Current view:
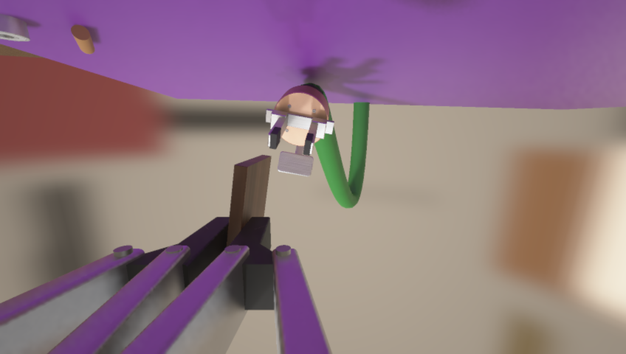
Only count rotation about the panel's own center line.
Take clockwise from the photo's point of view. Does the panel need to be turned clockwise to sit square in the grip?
no

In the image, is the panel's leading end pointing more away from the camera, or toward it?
away
